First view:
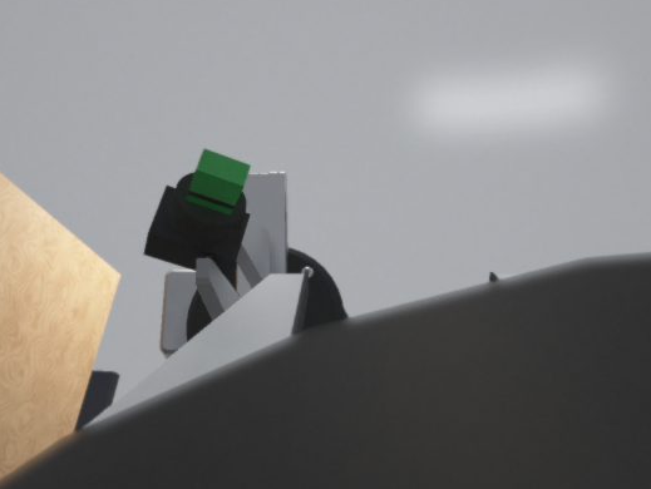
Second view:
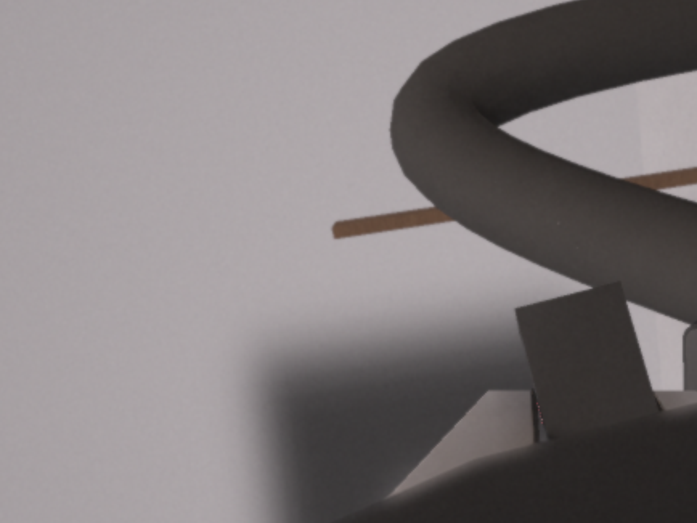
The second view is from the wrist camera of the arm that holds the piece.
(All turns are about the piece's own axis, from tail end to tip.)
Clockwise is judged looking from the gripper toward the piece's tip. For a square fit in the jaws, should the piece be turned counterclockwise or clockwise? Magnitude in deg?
Clockwise, 15 deg
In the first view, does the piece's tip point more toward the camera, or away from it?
Toward
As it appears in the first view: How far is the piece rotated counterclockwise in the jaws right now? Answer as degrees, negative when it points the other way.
-15
